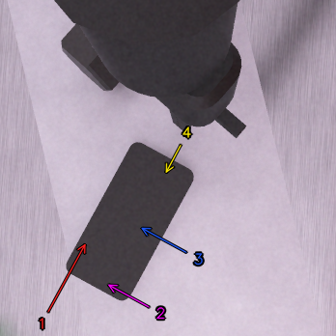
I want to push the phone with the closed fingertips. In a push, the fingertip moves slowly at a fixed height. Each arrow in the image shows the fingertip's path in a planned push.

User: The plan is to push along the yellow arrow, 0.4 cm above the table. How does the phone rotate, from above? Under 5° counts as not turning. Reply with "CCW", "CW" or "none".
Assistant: none
